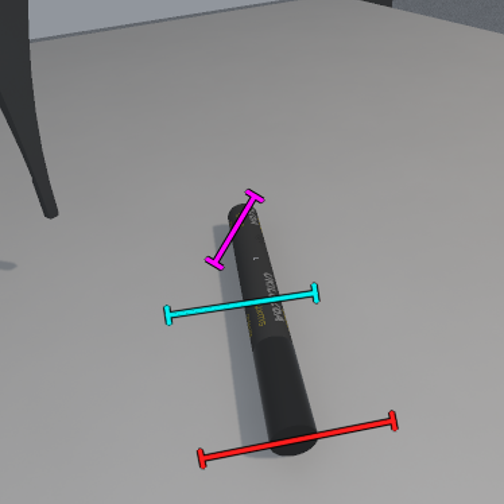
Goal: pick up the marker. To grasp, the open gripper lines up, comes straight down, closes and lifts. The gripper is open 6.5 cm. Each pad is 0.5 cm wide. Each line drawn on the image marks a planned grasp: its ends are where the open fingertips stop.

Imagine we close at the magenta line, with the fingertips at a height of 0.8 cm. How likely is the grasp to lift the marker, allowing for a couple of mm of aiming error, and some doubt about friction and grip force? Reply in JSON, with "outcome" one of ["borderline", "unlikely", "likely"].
{"outcome": "unlikely"}
